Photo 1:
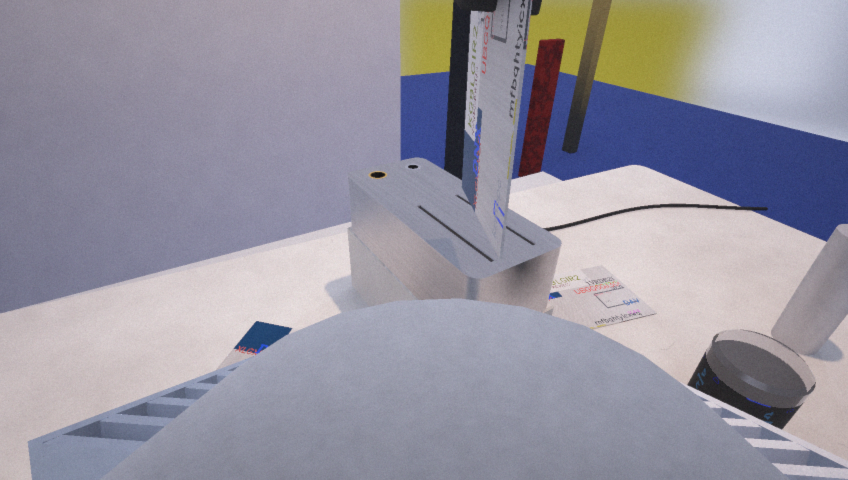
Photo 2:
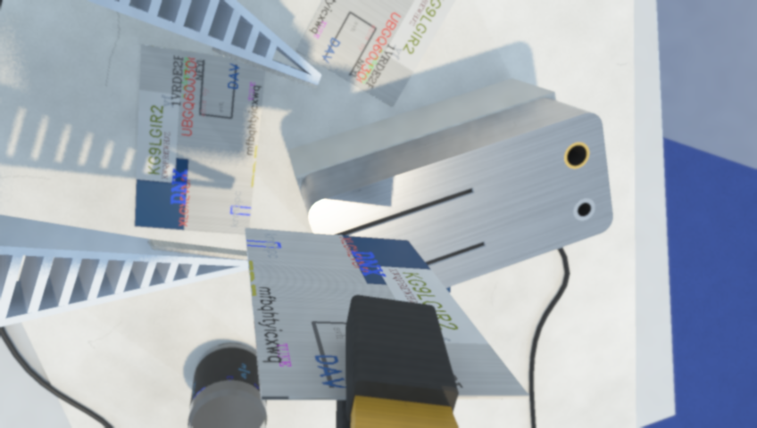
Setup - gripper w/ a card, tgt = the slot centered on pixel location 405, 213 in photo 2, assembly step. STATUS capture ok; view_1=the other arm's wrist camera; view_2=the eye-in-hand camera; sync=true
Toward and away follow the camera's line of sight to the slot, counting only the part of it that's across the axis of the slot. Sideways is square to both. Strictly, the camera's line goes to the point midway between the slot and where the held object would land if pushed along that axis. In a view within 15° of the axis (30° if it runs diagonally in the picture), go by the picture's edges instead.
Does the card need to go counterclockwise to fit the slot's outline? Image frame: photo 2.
Yes
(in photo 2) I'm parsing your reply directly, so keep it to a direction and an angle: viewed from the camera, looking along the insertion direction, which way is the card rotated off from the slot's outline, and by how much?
clockwise 25.7°
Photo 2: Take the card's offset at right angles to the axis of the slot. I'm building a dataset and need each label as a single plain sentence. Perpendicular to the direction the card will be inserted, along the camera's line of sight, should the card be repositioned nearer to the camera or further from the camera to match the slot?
It should be repositioned further from the camera.
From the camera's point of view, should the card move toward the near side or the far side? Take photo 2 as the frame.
Toward the far side.
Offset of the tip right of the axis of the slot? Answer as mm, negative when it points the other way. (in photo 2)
-26.7
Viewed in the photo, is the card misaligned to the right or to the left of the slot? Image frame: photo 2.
Left
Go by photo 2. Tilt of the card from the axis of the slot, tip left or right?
left
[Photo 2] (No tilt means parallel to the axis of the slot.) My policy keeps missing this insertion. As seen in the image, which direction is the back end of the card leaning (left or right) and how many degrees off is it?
Right, 2.2 degrees
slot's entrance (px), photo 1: (452, 230)
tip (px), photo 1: (478, 218)
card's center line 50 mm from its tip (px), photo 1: (490, 68)
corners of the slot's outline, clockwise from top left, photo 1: (418, 206), (421, 205), (493, 259), (490, 260)
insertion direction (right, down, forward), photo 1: [-0.03, 0.84, 0.54]
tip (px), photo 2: (329, 235)
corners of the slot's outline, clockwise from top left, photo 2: (336, 234), (470, 189), (471, 193), (337, 238)
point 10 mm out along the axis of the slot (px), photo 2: (411, 222)
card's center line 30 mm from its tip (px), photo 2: (347, 274)
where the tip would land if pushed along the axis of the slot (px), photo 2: (321, 210)
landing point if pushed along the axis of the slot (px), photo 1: (472, 272)
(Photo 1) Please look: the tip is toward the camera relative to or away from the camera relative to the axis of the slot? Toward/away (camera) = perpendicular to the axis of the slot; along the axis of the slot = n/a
toward
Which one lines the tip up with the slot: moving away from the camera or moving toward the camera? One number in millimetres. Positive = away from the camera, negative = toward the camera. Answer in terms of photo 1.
30.0
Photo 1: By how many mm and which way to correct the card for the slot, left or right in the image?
10.1 mm left
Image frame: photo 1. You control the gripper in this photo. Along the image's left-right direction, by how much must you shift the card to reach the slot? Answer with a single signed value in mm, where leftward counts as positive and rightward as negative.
+10.1 mm
